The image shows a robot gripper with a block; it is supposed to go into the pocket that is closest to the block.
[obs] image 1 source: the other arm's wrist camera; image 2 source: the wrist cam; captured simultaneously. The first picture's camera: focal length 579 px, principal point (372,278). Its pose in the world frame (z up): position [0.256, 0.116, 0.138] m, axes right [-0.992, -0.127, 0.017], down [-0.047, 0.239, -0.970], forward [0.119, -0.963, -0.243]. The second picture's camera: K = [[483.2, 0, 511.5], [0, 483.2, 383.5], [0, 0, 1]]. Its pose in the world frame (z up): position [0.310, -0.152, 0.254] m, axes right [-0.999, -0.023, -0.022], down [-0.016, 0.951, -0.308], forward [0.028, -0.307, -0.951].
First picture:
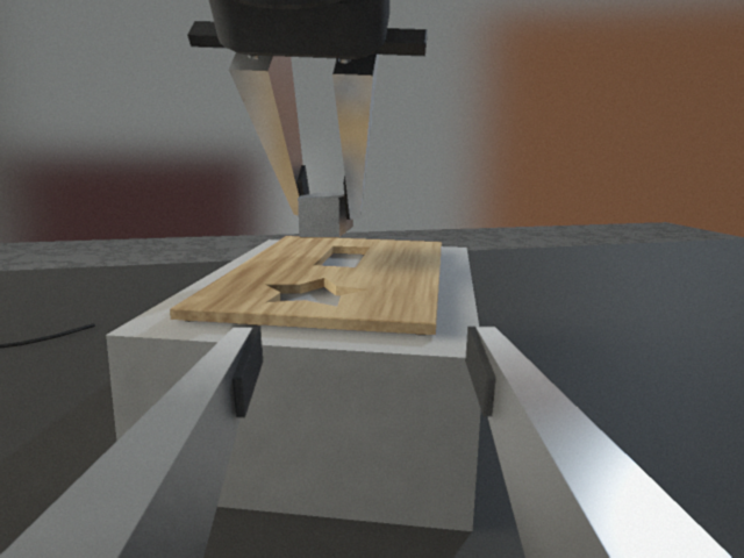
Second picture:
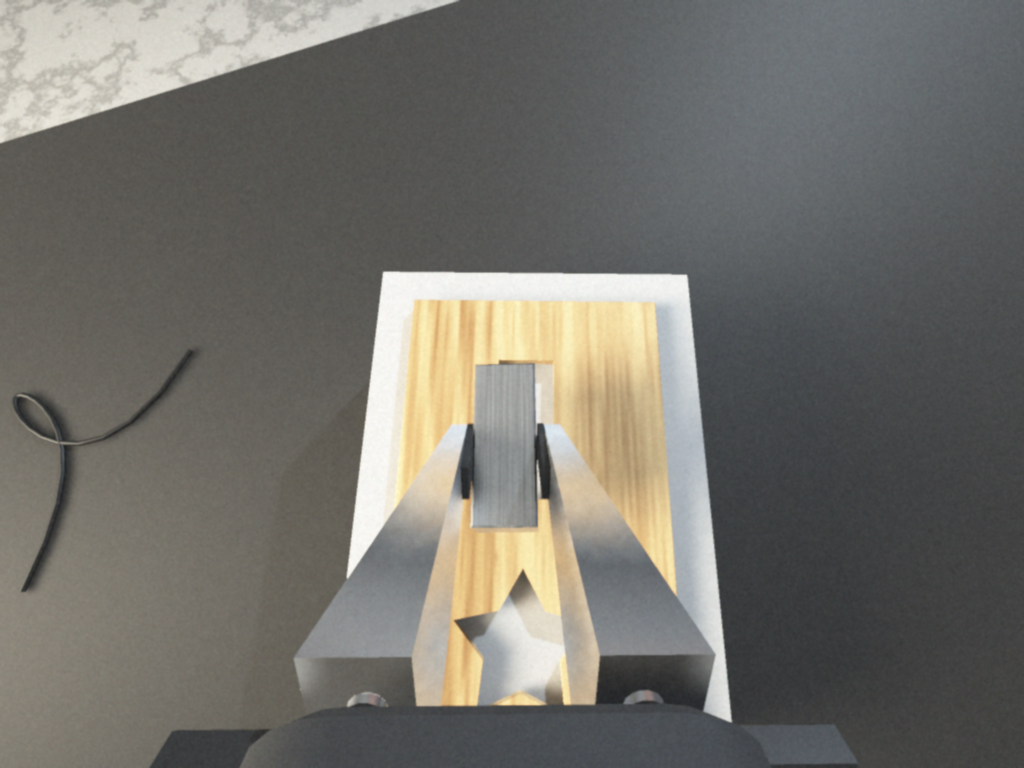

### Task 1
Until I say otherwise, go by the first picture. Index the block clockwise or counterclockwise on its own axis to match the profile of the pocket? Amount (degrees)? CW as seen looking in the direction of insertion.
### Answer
Clockwise, 2 deg
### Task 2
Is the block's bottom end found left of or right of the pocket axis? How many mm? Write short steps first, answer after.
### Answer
Bottom at (328,232), pocket at (343,255)
Gap along the axis ≈ 14.9 mm
Pushed straight in, it lands at (328,260)
Its miss has a component of 14.9 px left
Scale that way ≈ 1.85 px/mm
Offset = 14.9 / 1.85 = 8.1 mm
=> Left, 8.1 mm
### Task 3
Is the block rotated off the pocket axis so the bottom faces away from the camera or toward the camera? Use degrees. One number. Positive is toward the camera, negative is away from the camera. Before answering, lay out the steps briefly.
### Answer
If it were straight, the block would be seen about 80° from end-on
It's seen about 84° from end-on
Its tail end leans 84 - 80 = 4° away from the camera, so its bottom points toward the camera
=> 4
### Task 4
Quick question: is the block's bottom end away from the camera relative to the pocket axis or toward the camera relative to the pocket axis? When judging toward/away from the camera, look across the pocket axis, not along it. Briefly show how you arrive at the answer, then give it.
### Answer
The first picture: bottom at (328,232), pocket at (343,255)
The second picture: bottom at (508,454), pocket at (525,426)
Let g be the gap along the axis, d the offset away from the first picture's camera, and s the offset to the right in the first picture
s ≈ -8.0 mm
In the first picture it looks 12.0 mm out along the axis: 0.98 g + 0.2 d = 12.0
In the second picture it looks -9.9 mm out along the axis: 0.22 g + 0.96 d + 0.18 s = -9.9
Solving: g = 14.7 mm, d = -12.2 mm
=> Toward
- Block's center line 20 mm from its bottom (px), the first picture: (327,194)
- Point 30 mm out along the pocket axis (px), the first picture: (343,201)
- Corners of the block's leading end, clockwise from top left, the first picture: (300,238), (320,227), (352,227), (338,238)
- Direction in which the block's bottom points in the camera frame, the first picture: [0.01, 0.98, 0.19]
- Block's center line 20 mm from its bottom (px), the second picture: (504,440)
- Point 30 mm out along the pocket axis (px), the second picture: (525,405)
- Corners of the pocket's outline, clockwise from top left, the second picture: (498,359), (553,360), (554,499), (493,498)
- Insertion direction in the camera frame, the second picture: [0.02, 0.31, 0.95]
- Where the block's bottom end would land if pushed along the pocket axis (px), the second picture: (509,461)
